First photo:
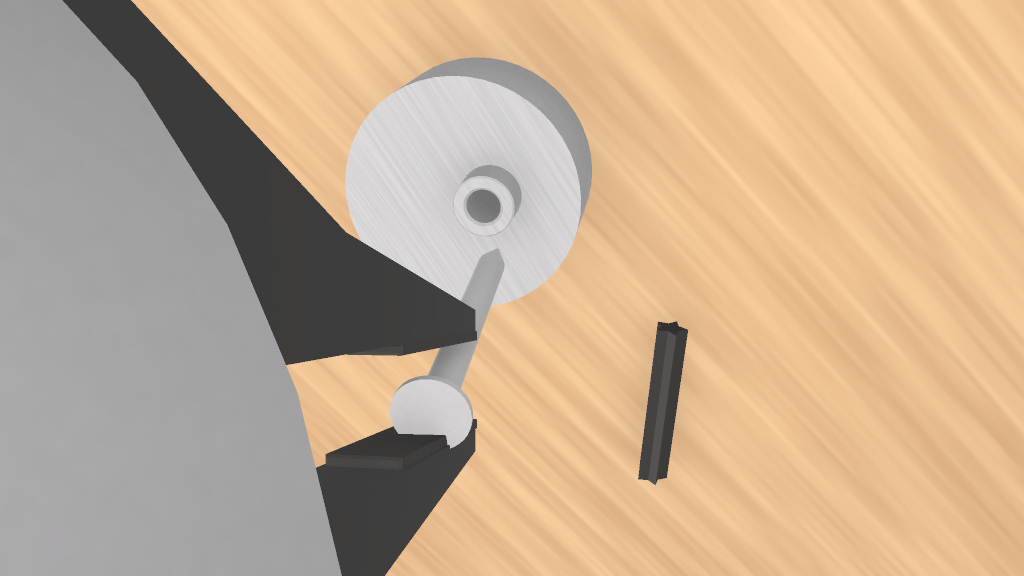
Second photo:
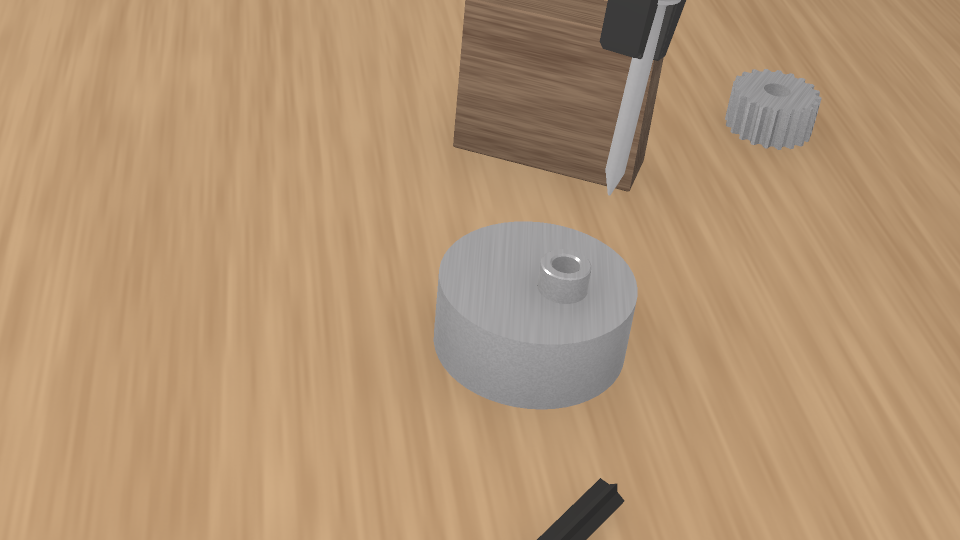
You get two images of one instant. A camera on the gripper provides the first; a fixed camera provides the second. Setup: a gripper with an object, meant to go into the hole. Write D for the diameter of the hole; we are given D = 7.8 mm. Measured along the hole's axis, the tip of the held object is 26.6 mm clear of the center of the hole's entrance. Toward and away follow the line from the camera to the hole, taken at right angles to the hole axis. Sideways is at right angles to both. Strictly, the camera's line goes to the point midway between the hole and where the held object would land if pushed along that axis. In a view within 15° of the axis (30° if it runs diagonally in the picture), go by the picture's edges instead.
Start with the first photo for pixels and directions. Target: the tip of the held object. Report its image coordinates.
(497, 250)
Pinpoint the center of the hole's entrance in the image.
(482, 207)
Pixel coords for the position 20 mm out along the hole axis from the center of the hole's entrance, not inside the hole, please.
(461, 239)
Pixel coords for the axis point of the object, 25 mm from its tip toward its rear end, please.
(474, 305)
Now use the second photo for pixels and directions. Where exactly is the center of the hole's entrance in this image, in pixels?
(566, 263)
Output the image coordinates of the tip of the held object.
(609, 194)
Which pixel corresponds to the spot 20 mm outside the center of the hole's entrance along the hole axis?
(575, 203)
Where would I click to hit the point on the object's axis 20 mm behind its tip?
(624, 130)
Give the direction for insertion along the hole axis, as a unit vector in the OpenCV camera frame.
[-0.08, 0.79, 0.60]
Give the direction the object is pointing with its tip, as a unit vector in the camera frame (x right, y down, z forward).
[-0.13, 0.77, 0.62]
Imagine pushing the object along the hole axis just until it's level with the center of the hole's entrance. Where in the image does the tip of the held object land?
(595, 274)
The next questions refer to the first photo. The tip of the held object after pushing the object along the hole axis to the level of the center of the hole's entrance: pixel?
(521, 205)
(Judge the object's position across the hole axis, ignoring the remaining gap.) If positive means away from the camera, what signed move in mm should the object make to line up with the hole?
+5 mm
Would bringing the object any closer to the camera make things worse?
Yes
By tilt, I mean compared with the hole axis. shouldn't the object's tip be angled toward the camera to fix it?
yes
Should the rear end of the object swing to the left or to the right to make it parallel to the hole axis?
left
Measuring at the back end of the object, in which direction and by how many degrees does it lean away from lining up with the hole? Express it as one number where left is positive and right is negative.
-3°
